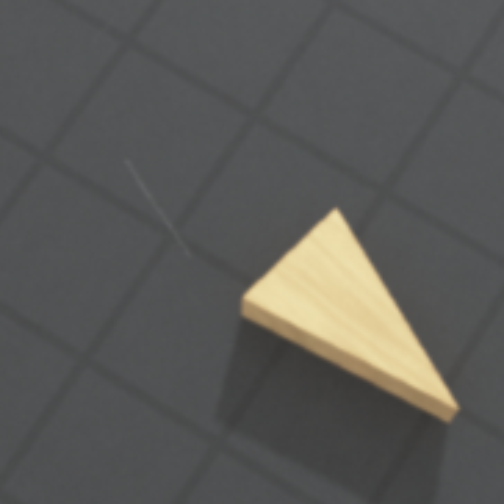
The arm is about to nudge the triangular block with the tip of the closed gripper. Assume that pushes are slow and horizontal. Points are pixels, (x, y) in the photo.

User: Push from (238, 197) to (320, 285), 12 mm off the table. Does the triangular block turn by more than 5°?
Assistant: No
